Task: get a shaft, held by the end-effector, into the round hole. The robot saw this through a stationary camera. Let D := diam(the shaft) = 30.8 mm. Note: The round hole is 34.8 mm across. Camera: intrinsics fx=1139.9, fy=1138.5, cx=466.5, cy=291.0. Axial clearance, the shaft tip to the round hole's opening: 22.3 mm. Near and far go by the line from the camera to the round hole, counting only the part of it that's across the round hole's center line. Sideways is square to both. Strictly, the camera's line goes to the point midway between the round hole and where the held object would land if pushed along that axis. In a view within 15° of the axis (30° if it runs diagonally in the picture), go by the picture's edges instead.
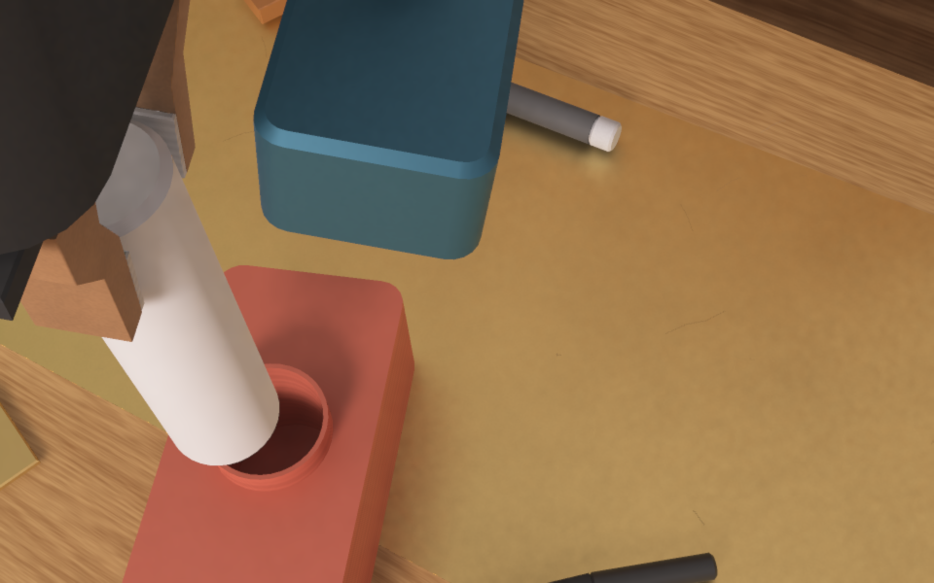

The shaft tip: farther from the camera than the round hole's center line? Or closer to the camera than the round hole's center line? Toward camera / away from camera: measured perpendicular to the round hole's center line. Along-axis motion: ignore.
closer
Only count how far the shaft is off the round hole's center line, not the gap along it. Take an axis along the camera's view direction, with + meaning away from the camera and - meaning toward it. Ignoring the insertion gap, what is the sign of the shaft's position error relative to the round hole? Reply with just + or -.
-
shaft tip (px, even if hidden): (225, 416)
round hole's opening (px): (265, 420)
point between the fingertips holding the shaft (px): (119, 231)
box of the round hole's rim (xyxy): [207, 367, 323, 474]
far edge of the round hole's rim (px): (241, 375)
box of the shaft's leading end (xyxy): [177, 373, 273, 461]
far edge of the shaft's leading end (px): (206, 379)
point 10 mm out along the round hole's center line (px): (258, 406)
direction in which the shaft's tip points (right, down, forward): [0.04, 0.50, 0.86]
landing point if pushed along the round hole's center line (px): (242, 447)
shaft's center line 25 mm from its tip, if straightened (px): (203, 376)
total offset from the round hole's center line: 10.4 mm
